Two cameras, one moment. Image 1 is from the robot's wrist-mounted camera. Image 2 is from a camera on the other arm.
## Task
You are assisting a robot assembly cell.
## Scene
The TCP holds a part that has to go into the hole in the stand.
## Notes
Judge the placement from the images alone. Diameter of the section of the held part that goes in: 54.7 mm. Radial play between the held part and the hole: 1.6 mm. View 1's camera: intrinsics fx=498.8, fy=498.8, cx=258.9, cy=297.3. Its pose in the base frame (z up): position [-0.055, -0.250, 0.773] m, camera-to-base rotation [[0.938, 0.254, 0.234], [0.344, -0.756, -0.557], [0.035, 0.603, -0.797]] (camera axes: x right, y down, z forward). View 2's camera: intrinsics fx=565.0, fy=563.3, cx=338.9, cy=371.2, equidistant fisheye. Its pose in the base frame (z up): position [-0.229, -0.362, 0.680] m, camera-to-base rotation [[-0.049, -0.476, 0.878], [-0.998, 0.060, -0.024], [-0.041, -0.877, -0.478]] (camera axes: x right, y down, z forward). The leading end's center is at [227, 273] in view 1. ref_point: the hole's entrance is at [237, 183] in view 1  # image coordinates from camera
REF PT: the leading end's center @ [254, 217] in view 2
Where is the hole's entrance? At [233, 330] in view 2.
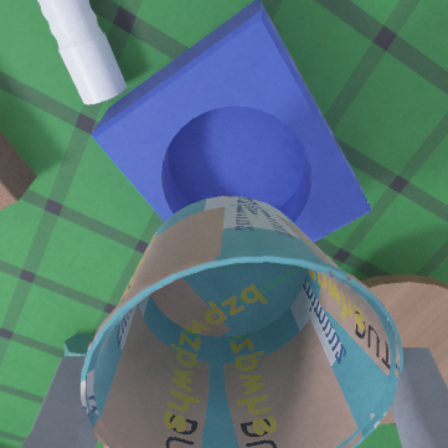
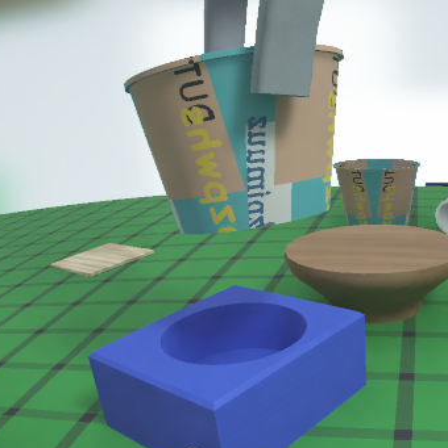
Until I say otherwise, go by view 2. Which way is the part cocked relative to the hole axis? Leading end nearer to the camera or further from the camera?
Nearer

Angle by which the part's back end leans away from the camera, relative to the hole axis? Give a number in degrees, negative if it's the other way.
5.5

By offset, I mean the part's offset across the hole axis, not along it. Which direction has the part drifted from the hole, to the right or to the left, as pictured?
It has drifted to the right.

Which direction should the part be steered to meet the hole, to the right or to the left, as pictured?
It should be steered to the left.

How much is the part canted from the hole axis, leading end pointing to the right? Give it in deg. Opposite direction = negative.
3.3

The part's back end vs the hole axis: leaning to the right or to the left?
Left
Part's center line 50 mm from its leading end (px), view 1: [245, 379]
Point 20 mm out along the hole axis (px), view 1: [237, 206]
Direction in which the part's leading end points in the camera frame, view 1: [-0.14, -0.57, 0.81]
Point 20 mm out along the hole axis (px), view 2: [226, 282]
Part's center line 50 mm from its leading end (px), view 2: [235, 82]
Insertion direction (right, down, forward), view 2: [0.04, 0.88, 0.48]
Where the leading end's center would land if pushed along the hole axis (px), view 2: [265, 326]
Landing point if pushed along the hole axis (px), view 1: [229, 211]
